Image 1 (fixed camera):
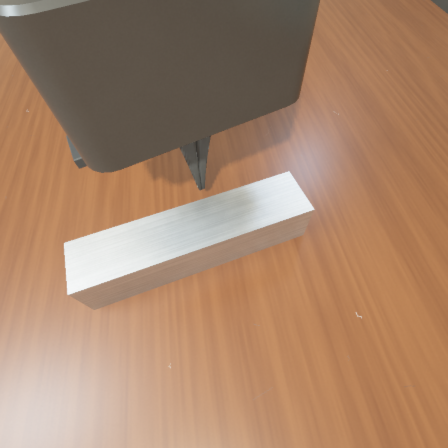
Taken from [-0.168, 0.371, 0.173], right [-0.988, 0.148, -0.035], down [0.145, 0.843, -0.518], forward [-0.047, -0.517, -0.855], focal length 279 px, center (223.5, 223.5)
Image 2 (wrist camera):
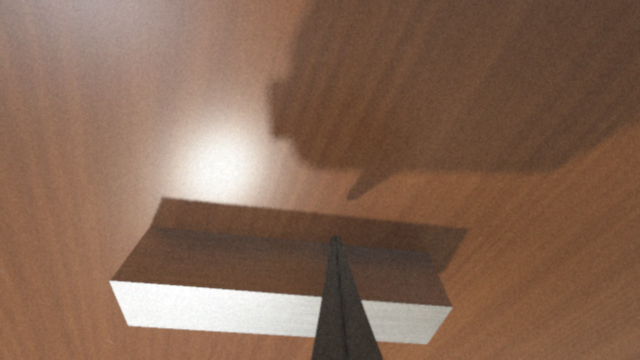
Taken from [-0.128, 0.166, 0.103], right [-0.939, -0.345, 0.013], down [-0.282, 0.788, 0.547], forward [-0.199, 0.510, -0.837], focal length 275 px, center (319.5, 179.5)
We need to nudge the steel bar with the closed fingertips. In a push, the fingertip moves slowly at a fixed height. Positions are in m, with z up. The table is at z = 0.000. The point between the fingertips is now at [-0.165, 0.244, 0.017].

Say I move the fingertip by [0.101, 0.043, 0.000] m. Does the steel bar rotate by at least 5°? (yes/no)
no

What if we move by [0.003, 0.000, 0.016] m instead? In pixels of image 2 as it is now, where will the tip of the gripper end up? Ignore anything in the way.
[329, 266]

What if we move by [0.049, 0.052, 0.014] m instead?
[194, 313]

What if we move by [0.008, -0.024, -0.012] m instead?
[336, 175]

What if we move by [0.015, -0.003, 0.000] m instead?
[306, 225]
